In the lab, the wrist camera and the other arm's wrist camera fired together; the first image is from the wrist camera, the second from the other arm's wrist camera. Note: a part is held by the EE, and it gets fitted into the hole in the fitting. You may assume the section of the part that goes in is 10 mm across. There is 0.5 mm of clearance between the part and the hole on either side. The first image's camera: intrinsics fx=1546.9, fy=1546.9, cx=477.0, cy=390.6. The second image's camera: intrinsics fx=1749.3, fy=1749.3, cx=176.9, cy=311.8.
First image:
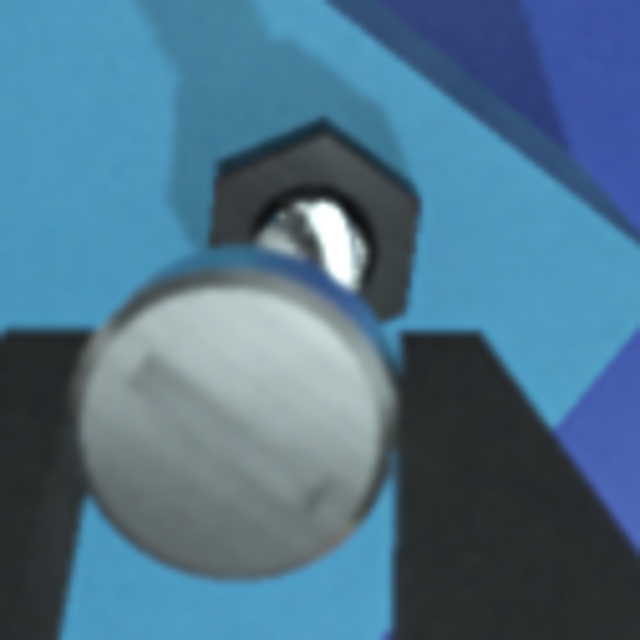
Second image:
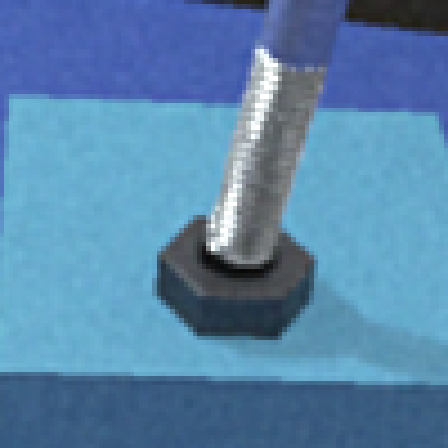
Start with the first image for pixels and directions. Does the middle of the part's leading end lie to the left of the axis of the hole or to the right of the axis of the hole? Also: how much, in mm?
0 mm
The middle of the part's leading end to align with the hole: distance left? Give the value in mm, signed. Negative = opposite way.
0
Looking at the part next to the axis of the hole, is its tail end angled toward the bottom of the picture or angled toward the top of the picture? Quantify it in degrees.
5° up
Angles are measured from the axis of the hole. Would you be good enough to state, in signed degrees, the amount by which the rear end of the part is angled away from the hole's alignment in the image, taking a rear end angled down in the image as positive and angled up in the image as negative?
-5°
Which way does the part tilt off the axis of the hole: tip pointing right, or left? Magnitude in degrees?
5° right
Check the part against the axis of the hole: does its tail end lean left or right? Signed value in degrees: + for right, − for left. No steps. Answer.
-5
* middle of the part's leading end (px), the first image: (312, 252)
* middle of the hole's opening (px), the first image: (312, 248)
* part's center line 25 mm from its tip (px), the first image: (289, 304)
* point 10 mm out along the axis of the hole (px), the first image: (315, 276)
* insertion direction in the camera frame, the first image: [-0.12, -0.34, 0.93]
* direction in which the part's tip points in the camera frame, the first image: [-0.03, -0.25, 0.97]
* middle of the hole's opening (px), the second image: (238, 254)
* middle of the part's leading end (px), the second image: (239, 245)
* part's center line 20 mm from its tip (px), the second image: (272, 128)
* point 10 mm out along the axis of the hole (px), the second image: (245, 195)
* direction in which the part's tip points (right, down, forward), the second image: [-0.21, 0.78, 0.59]
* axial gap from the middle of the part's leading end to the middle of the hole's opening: 2 mm
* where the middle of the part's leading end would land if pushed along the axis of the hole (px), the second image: (238, 254)
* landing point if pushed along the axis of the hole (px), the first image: (312, 248)
